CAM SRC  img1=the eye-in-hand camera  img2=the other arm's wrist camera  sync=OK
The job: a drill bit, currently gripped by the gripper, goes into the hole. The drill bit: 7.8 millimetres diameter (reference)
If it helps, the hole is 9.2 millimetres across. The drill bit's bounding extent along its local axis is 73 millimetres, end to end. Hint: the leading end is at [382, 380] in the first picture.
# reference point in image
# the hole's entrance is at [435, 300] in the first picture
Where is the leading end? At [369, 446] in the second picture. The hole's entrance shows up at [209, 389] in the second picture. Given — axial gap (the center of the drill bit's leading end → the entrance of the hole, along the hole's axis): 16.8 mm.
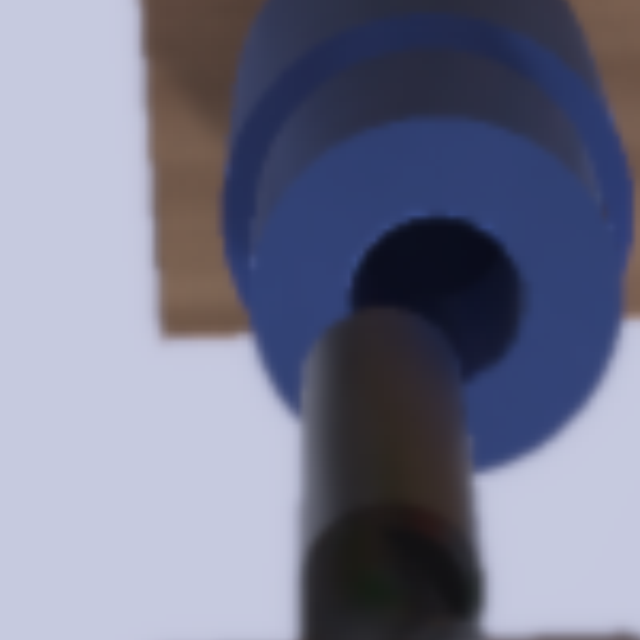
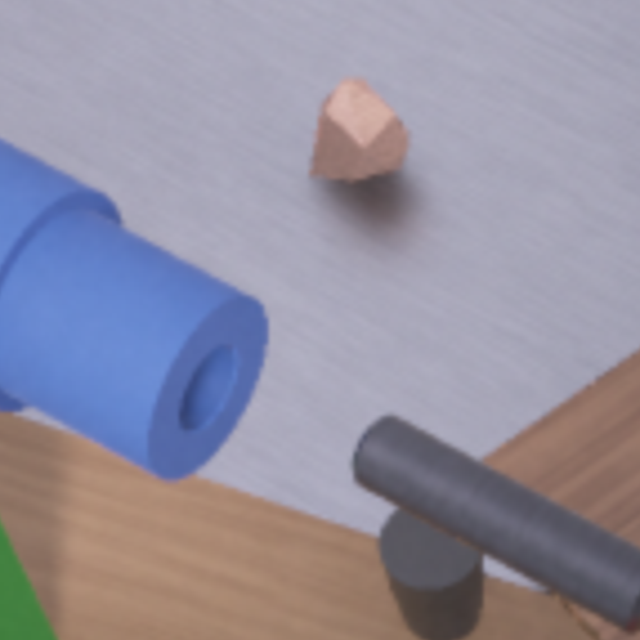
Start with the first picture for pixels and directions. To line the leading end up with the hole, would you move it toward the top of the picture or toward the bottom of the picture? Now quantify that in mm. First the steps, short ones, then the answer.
Leading end at [382, 380], hole at [435, 300]
Gap along the axis ≈ 16.8 mm
Pushed straight in, it lands at [378, 293]
Its miss has a component of 6.2 px toward the top of the picture
Scale that way ≈ 18.18 px/mm
Offset = 6.2 / 18.18 = 0.3 mm
Answer: 0.3 mm down
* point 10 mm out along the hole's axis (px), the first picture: [441, 350]
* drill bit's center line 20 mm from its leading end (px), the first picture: [387, 504]
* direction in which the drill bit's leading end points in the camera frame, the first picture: [0.05, -0.25, 0.97]
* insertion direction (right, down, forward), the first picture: [0.05, -0.25, 0.97]
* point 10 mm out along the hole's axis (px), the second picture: [293, 435]
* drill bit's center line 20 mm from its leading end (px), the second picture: [542, 540]
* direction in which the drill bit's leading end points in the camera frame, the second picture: [-0.85, -0.49, 0.19]
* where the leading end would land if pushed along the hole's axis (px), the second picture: [227, 369]
